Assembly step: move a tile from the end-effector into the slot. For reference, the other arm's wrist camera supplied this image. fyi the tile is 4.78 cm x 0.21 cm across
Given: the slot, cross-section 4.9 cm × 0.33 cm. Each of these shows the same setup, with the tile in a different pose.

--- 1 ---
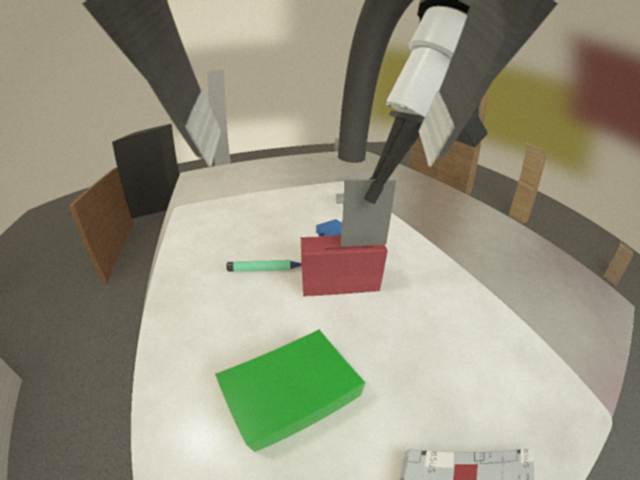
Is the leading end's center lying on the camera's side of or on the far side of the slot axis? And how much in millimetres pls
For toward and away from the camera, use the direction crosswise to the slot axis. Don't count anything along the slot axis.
far side, 7 mm
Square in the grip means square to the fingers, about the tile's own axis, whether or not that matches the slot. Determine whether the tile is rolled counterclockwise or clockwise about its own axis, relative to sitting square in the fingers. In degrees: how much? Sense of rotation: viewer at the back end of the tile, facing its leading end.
0°
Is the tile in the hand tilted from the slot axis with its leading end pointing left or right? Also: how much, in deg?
0°
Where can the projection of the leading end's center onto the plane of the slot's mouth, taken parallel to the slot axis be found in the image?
(364,245)
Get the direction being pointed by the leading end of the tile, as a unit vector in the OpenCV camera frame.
[-0.01, 0.85, 0.52]

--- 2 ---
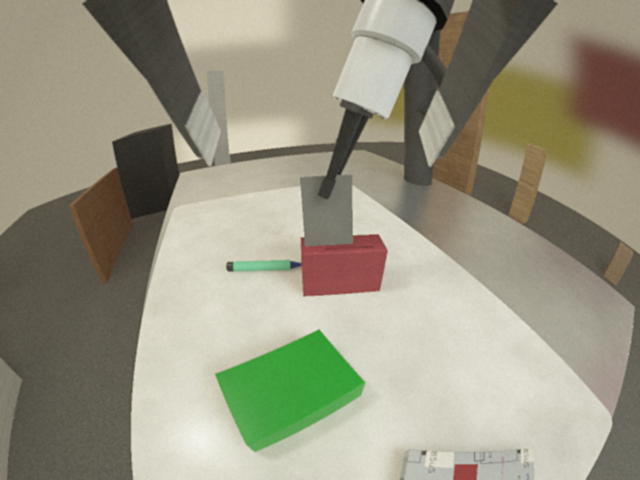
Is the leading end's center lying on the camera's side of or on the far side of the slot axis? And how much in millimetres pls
far side, 1 mm
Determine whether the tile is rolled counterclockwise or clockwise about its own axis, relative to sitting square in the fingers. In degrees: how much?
counterclockwise, 23°
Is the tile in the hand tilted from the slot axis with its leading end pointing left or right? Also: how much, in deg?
right, 4°
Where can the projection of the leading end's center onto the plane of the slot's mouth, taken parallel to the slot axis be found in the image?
(328,246)
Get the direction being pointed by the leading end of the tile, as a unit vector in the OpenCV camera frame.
[0.05, 0.92, 0.39]
